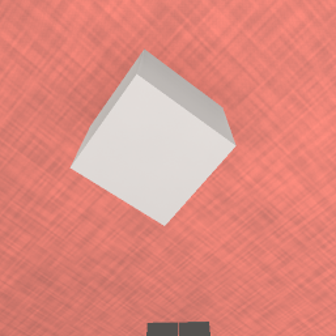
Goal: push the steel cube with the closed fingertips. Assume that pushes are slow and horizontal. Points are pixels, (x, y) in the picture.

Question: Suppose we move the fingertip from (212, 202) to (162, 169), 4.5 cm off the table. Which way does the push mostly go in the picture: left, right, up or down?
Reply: left

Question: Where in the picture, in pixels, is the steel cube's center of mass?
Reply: (154, 134)

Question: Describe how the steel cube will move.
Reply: It slides, and turns clockwise by about 10° (seen from above).
